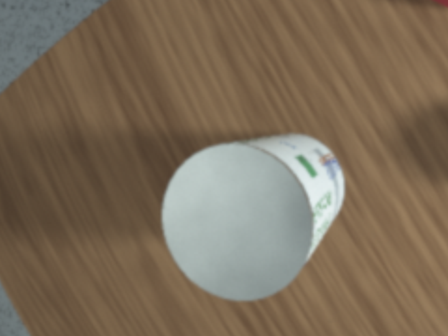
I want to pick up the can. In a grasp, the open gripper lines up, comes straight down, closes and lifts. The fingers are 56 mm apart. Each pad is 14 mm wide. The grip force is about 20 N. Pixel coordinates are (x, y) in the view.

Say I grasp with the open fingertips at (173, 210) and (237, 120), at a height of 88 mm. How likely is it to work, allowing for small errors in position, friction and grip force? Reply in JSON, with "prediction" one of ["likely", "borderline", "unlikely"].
{"prediction": "borderline"}
